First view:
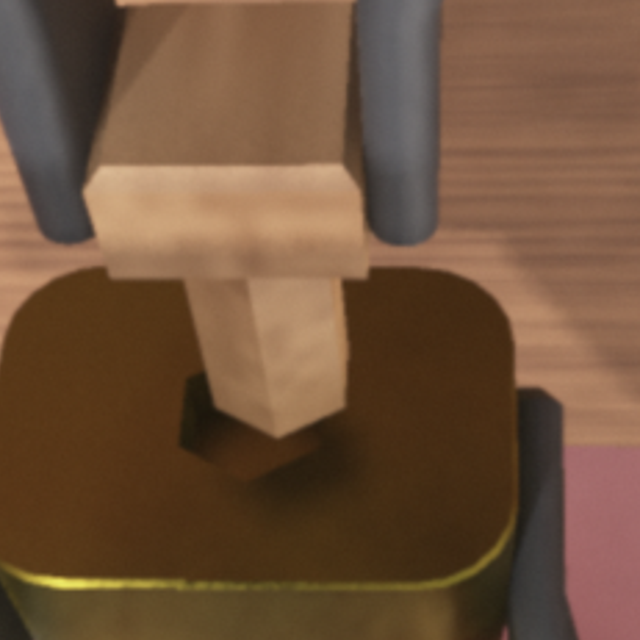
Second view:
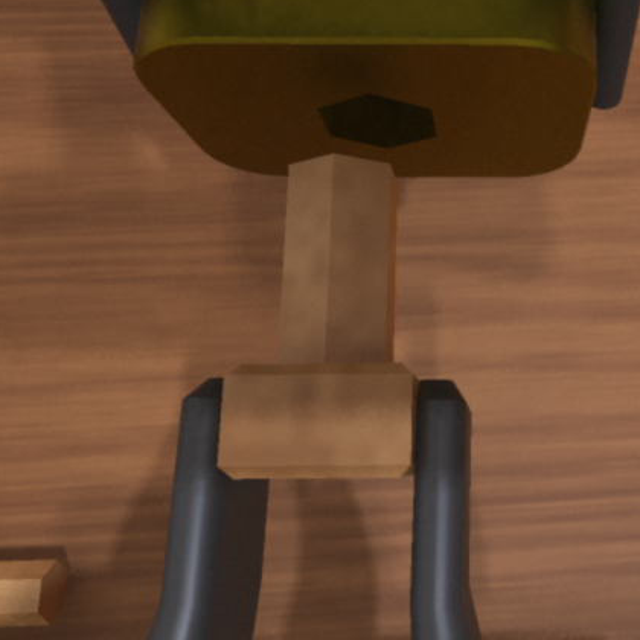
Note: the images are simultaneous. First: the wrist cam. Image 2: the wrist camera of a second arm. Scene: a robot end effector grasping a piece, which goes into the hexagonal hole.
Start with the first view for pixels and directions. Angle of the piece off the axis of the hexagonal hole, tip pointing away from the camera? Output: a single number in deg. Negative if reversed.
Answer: -1
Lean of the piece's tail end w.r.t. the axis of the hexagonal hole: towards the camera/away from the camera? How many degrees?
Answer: away, 1 deg
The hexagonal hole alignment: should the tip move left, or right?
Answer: left
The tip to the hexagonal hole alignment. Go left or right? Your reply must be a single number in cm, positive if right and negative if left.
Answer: -0.28
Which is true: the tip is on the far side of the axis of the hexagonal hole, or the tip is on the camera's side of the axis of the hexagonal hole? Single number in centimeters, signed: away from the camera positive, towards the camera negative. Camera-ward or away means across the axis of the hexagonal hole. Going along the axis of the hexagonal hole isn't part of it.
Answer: -0.13
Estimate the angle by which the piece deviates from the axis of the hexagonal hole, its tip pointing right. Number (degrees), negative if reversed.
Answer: +1
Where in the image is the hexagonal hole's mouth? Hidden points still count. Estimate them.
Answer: [252, 412]
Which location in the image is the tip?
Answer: [282, 377]
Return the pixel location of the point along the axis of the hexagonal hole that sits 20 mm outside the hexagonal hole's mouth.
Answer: [219, 245]
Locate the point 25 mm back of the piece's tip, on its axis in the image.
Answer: [239, 129]
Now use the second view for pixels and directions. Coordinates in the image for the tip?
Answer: [345, 174]
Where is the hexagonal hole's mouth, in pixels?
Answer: [379, 123]
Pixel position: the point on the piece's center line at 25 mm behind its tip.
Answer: [335, 433]
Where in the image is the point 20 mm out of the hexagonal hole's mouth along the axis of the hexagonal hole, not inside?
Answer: [369, 316]
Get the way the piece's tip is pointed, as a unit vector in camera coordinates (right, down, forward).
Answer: [-0.01, -0.97, 0.24]
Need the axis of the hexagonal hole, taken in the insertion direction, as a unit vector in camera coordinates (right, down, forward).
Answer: [0.01, -0.97, 0.26]
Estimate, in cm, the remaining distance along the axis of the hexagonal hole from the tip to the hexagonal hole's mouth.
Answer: 0.59 cm
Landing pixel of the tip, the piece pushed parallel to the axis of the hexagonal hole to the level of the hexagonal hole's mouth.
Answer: [348, 120]
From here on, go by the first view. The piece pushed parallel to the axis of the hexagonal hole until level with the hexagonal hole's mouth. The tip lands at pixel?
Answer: [289, 420]
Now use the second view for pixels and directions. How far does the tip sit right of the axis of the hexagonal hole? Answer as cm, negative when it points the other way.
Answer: -0.31
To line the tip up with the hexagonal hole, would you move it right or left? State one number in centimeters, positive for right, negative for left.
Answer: +0.31
